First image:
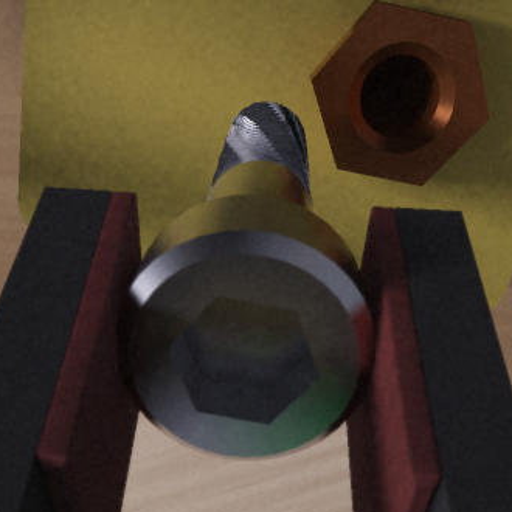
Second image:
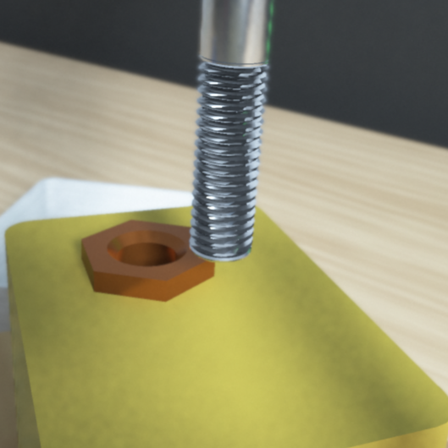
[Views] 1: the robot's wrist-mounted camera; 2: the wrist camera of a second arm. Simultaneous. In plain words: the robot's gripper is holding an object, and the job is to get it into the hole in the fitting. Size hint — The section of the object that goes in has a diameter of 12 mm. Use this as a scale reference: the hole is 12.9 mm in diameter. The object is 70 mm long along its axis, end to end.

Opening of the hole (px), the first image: (401, 99)
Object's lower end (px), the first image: (266, 140)
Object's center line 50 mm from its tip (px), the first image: (254, 259)
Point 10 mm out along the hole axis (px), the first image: (412, 111)
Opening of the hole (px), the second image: (147, 247)
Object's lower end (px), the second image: (220, 248)
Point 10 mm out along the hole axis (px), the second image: (148, 204)
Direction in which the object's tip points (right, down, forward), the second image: [-0.07, 0.92, 0.38]
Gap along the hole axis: 9 mm
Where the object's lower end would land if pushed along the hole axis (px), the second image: (217, 289)
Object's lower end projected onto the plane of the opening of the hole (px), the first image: (266, 128)
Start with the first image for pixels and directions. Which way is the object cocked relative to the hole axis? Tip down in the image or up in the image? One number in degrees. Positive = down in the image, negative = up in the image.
0.0
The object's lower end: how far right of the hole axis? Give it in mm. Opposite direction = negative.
-21
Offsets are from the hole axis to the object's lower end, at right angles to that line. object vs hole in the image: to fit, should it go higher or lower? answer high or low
high
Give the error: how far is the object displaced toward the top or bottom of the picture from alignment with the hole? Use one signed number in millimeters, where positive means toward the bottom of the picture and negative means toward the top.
+5 mm
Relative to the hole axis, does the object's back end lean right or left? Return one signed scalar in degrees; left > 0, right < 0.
+1.2
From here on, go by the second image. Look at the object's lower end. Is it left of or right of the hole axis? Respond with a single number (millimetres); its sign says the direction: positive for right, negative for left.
+14
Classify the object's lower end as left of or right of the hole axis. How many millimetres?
Right, 14 mm
